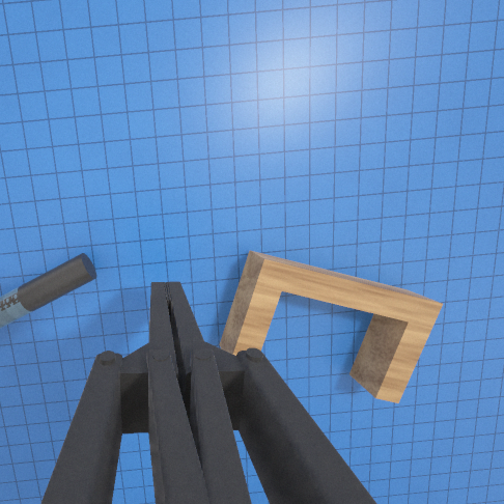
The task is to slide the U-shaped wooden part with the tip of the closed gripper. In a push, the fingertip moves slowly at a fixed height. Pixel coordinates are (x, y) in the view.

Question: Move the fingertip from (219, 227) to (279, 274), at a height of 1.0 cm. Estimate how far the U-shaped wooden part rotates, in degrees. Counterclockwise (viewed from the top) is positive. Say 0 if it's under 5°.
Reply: 0
